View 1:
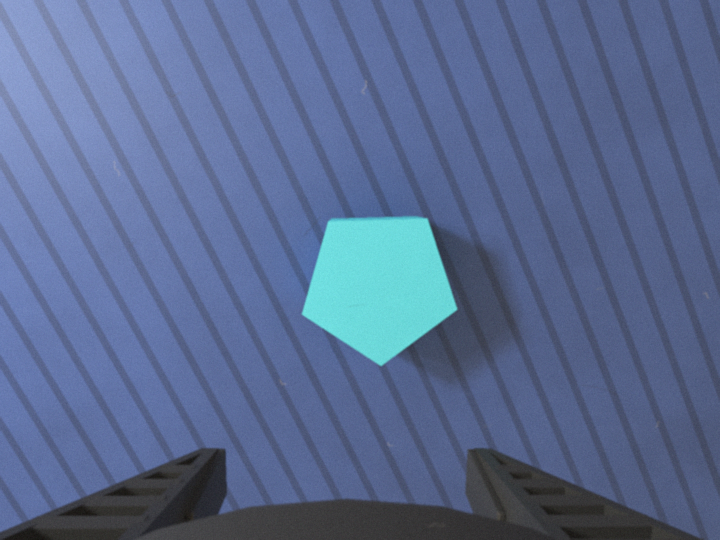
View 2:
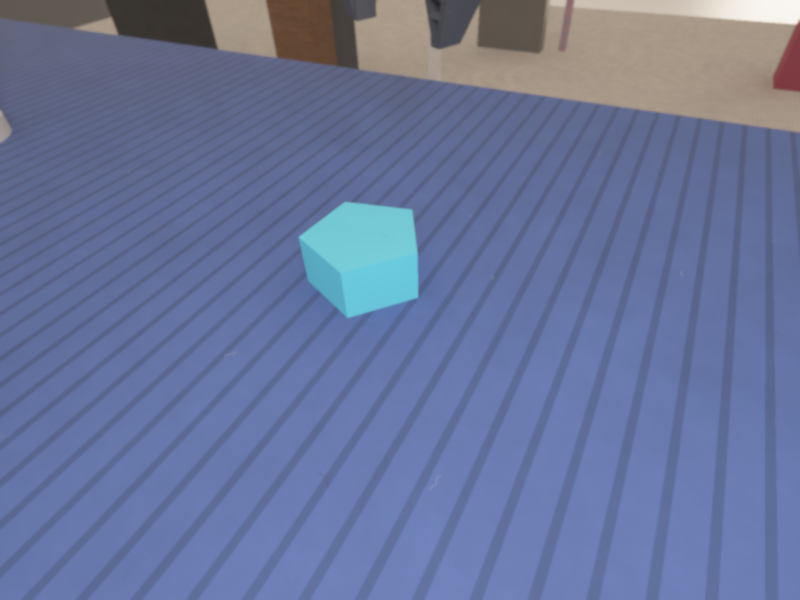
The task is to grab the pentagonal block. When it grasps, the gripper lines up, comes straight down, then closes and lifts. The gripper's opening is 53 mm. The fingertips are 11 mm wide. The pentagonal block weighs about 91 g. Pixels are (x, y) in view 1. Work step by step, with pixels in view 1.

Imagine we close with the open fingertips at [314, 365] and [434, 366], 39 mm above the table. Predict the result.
Way in: clear.
Between the pads: nothing. They close 6 mm short of it.
Answer: The fingers miss it, and close on air.
